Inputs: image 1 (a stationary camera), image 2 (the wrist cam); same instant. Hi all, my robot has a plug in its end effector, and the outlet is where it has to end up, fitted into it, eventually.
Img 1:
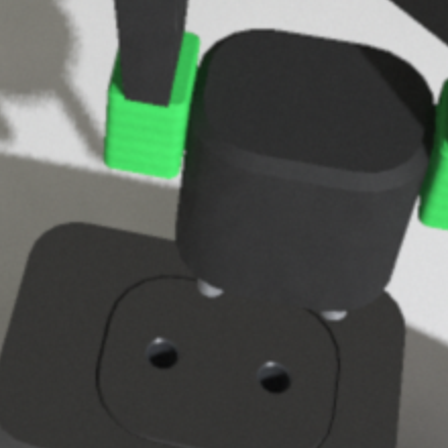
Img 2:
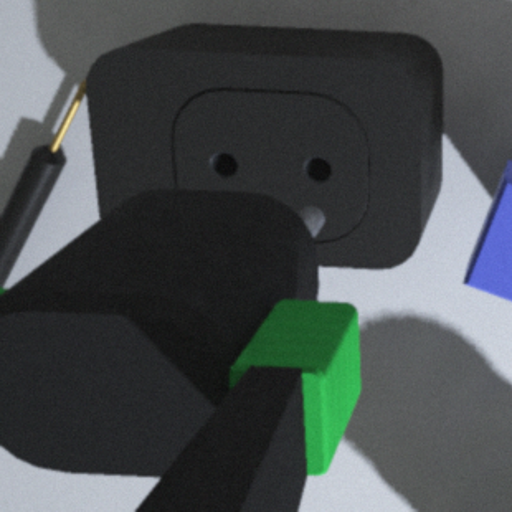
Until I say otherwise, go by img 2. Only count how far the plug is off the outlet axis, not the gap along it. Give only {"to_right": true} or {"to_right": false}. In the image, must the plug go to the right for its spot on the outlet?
{"to_right": false}
